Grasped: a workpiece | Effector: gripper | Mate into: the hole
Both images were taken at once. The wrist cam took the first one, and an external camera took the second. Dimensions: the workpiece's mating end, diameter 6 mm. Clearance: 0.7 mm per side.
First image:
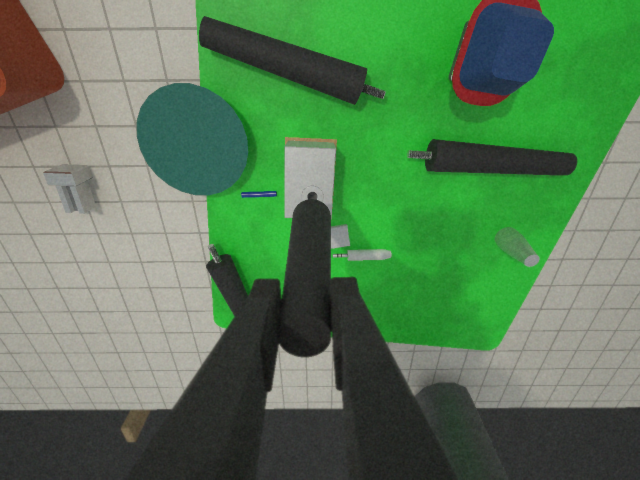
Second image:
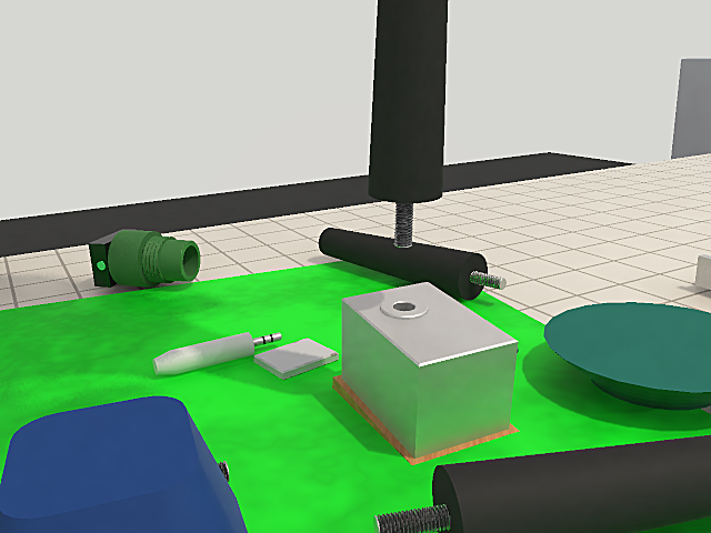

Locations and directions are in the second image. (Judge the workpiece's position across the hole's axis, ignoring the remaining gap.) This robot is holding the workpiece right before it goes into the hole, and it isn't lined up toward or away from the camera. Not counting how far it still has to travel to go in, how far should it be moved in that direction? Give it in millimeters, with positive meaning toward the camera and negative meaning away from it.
+1.4 mm
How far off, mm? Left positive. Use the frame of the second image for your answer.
1.0 mm
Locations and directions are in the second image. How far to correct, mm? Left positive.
-1.0 mm
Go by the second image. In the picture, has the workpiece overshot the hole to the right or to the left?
It has overshot to the left.
